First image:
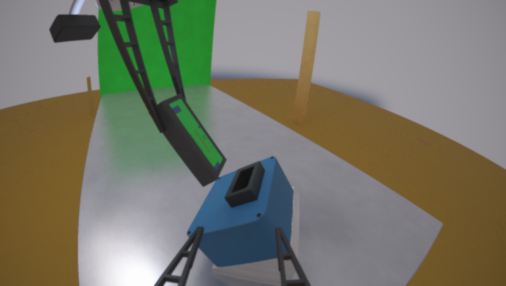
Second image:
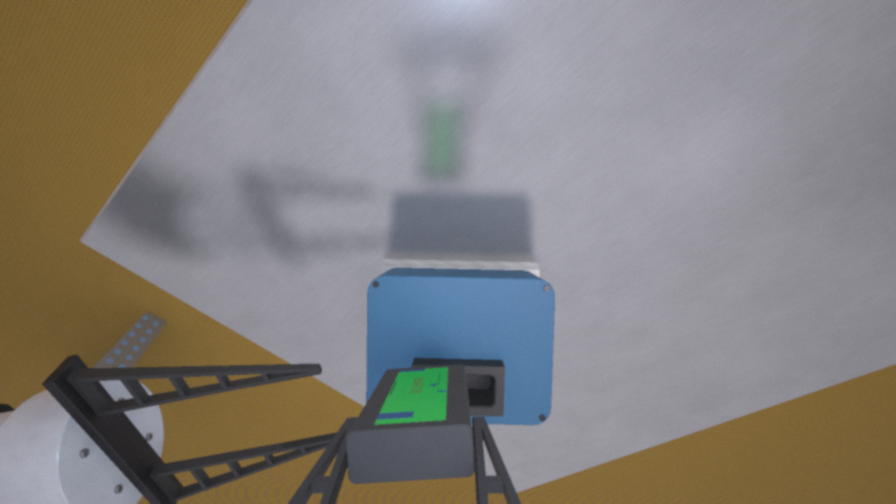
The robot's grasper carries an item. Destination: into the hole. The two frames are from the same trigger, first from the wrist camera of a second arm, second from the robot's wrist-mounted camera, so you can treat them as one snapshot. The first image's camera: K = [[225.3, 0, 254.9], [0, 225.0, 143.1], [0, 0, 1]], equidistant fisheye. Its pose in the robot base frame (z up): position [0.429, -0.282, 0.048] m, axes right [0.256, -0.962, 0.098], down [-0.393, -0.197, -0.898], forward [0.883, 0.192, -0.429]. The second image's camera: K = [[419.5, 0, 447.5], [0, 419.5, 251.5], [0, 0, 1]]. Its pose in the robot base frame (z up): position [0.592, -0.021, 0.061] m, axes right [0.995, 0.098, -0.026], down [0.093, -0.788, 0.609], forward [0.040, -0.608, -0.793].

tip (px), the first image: (215, 172)
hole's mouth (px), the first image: (243, 178)
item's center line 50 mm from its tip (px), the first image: (184, 129)
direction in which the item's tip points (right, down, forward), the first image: [0.53, 0.80, 0.26]
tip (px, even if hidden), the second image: (425, 383)
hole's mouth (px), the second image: (457, 390)
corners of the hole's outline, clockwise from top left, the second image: (421, 374), (495, 376), (494, 407), (420, 405)
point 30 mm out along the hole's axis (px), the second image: (458, 413)
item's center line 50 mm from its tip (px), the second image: (417, 419)
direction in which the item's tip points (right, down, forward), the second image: [0.01, 0.02, 1.00]
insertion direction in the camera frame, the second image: [0.02, -0.06, 1.00]
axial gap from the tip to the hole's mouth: 23.8 mm
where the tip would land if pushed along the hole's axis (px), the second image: (428, 368)
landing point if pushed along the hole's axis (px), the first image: (228, 191)
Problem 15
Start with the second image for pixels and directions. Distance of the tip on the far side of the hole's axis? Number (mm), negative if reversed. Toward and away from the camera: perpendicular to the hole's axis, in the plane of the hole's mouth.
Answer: -12.0
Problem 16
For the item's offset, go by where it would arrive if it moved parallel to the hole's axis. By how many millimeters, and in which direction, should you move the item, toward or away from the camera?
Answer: 12.0 mm away from the camera
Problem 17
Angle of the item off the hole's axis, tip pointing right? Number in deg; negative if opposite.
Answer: 0
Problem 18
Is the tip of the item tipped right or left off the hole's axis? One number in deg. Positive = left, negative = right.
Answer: 0
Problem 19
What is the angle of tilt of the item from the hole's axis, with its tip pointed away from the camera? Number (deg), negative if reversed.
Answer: 4
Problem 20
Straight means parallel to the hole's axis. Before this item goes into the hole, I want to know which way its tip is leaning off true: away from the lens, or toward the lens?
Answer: Away from the lens
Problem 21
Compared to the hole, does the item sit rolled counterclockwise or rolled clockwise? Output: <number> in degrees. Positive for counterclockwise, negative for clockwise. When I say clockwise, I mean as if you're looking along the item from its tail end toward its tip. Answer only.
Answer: 5
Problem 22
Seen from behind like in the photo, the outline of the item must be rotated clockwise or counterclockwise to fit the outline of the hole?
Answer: clockwise
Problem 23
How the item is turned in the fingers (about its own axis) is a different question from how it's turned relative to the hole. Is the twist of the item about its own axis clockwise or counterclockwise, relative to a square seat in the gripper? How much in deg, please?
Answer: counterclockwise, 3 degrees
